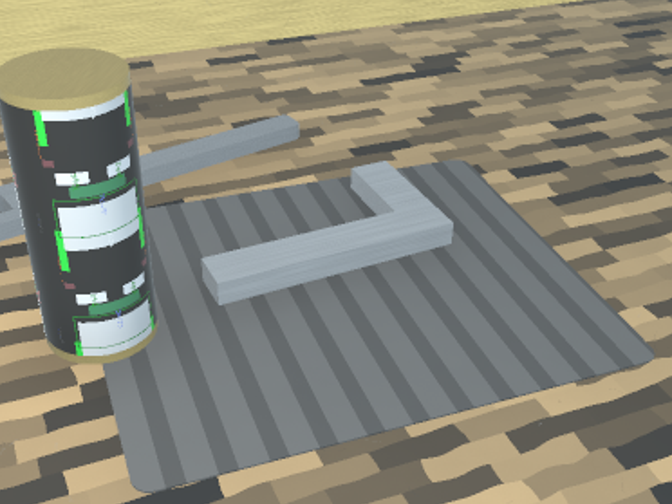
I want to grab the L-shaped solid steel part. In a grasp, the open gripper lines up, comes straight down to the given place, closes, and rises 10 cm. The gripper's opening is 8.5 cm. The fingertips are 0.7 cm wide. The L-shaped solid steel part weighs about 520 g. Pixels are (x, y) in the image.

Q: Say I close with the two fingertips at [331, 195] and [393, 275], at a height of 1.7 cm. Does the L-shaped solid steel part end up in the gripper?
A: No
